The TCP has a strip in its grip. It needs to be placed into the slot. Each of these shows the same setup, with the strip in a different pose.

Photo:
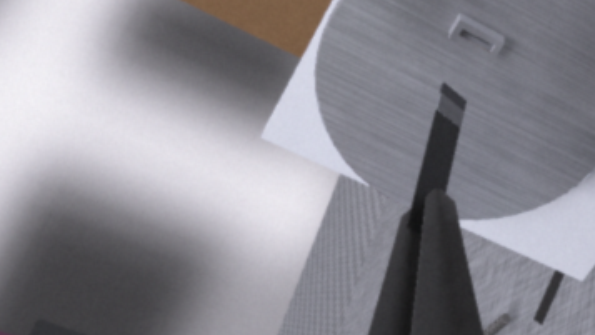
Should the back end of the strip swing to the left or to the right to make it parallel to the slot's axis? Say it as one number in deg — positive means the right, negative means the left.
+9

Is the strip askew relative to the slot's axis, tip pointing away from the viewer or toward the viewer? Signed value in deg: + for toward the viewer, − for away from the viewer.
+17

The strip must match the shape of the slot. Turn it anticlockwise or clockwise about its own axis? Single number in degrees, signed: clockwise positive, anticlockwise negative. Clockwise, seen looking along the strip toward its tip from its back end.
-17

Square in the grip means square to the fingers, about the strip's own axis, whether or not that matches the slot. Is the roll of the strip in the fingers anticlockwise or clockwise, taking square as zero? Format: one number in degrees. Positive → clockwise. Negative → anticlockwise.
-1

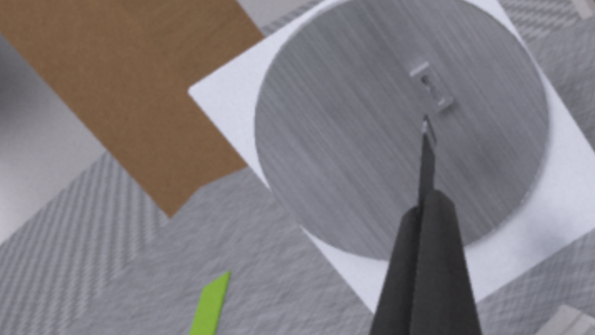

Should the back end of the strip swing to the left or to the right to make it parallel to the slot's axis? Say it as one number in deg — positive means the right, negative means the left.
+6

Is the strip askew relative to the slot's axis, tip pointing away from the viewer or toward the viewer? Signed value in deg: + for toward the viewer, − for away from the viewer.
+8

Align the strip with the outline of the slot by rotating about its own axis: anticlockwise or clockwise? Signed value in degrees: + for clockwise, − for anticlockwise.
-15

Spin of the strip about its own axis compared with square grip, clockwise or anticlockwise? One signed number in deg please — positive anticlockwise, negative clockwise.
-26

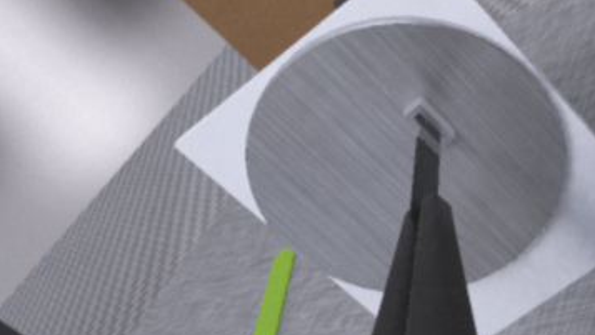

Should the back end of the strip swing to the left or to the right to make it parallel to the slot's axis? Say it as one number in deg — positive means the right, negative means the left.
0

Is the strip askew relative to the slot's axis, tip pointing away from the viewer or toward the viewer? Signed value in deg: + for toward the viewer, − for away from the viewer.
0

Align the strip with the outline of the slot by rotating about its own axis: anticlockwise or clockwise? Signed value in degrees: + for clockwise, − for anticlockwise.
+1

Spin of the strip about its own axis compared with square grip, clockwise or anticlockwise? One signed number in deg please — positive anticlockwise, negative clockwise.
-3

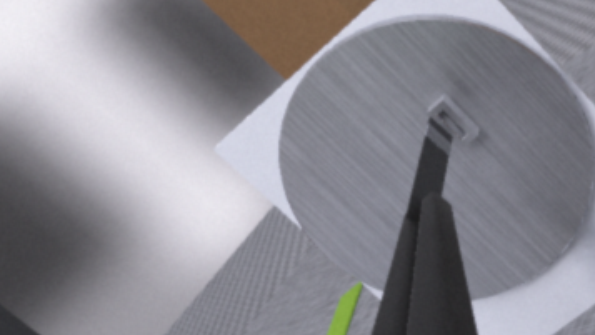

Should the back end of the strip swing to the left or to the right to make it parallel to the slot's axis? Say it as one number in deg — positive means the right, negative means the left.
-3

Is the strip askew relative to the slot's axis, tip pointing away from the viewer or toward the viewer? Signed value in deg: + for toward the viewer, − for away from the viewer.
+5

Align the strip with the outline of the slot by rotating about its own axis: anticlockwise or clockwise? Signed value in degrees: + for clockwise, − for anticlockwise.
+1

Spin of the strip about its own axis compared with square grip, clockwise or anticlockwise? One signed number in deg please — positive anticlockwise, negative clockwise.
+1

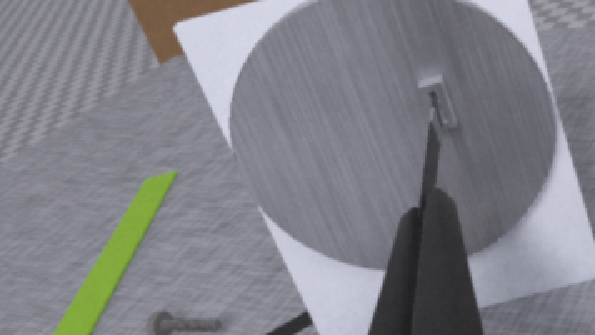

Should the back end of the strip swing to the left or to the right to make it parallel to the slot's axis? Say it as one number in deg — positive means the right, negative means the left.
+1

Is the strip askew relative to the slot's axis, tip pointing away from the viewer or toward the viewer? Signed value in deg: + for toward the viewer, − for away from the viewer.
+9

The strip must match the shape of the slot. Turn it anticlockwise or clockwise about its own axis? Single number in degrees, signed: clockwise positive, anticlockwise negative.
-3

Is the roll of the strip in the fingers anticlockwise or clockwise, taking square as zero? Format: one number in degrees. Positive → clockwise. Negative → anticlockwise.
+30

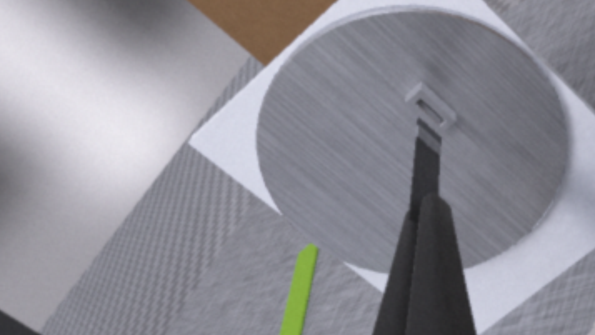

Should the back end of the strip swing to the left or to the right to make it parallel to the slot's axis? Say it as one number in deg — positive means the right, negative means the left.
0

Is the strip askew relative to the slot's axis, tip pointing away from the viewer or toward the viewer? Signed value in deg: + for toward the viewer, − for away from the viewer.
0

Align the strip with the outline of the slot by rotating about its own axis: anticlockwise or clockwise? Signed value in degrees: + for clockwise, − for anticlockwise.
0

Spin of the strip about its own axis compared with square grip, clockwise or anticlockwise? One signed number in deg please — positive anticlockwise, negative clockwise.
0

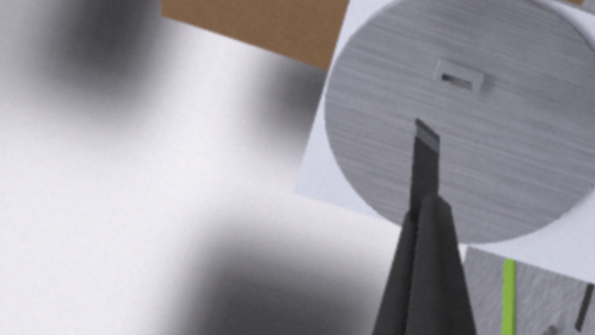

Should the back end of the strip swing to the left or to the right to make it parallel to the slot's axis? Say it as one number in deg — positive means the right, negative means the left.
-5

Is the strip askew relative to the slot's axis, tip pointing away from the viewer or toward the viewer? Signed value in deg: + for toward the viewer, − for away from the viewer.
+1

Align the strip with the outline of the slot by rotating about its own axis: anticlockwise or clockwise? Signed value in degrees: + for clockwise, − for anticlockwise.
-26

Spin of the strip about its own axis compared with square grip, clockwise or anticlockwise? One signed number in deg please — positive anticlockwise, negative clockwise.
+2
